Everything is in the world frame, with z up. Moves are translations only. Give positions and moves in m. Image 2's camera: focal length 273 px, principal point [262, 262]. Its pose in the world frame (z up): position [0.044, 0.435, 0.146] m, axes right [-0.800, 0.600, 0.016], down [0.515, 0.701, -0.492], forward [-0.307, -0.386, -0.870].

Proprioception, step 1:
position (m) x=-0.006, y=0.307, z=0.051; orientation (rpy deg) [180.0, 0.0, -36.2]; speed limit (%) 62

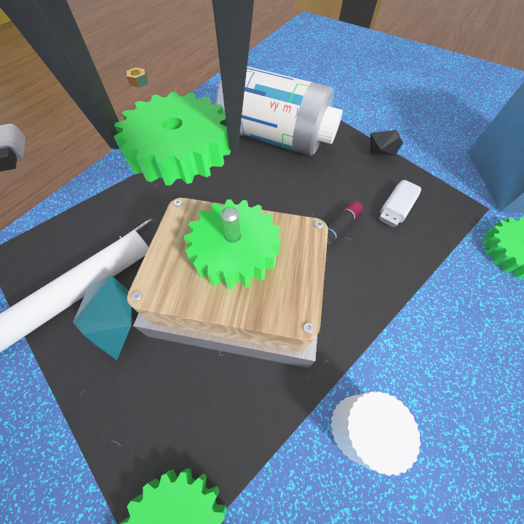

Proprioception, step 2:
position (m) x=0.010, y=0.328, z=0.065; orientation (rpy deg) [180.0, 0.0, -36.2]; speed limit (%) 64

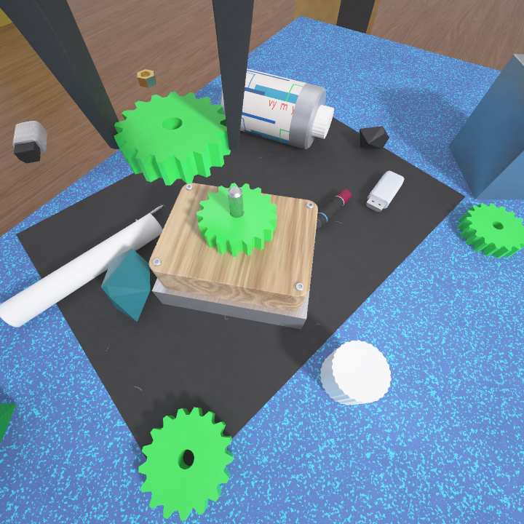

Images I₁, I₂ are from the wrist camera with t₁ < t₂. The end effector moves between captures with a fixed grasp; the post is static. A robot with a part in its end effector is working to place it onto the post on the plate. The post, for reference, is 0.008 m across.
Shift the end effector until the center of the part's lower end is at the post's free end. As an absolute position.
x=-0.008, y=0.344, z=0.041
